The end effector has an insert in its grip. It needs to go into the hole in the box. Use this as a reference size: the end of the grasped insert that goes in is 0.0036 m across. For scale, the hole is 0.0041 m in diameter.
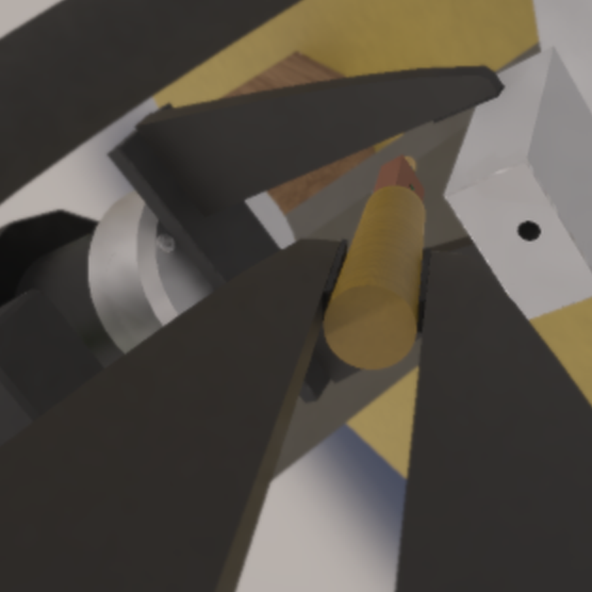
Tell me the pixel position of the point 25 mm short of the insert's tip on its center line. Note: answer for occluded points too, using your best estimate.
[395, 213]
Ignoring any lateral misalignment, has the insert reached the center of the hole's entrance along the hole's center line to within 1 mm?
yes
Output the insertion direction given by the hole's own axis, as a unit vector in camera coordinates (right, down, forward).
[0.25, -0.53, 0.81]
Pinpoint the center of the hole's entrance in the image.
[528, 231]
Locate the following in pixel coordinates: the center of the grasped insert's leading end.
[405, 165]
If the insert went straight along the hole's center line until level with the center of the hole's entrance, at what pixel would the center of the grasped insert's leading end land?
[406, 164]
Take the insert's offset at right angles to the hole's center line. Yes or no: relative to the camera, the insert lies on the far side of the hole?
No
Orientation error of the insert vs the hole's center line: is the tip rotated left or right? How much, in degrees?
5 degrees left
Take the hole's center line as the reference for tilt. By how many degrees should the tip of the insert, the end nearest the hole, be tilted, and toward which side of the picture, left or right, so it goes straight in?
5° to the right
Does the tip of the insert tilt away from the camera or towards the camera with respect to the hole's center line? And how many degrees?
13 degrees away
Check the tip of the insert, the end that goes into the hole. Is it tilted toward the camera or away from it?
Away from it
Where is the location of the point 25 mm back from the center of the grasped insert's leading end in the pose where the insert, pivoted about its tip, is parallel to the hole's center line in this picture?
[371, 241]
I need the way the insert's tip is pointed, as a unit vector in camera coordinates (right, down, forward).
[0.11, -0.36, 0.93]
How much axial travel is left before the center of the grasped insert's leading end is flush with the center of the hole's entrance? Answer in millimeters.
0.6 mm
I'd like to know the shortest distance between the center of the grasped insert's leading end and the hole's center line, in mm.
24.3
